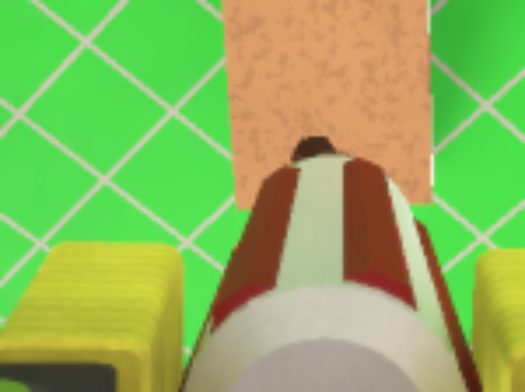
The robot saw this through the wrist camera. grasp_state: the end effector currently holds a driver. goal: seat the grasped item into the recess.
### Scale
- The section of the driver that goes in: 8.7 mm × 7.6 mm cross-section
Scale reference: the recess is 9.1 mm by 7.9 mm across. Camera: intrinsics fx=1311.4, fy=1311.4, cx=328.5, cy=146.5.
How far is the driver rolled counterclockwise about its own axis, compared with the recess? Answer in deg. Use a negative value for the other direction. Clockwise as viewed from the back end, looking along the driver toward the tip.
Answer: -4
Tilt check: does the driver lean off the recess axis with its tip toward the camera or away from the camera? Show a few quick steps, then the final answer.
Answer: If it were straight, the driver would be seen about 16° from end-on
It's seen about 8° from end-on
Its back end leans 16 - 8 = 8° toward the camera, so its tip points away from the camera
=> away
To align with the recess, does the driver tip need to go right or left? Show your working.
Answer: Tip at [333, 172], recess at [315, 158]
Gap along the axis ≈ 11.1 mm
Pushed straight in, it lands at [336, 156]
Its miss has a component of 20.4 px right
Scale that way ≈ 5.57 px/mm
Offset = 20.4 / 5.57 = 3.7 mm
=> left
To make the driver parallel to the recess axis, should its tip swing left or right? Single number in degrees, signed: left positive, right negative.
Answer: -1
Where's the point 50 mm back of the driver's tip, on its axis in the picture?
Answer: [332, 226]
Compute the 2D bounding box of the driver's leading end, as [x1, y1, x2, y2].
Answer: [313, 153, 354, 191]
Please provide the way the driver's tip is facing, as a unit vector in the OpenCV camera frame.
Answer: [0.01, -0.12, 0.99]
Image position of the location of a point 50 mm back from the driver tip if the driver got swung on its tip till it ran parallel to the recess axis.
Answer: [321, 273]
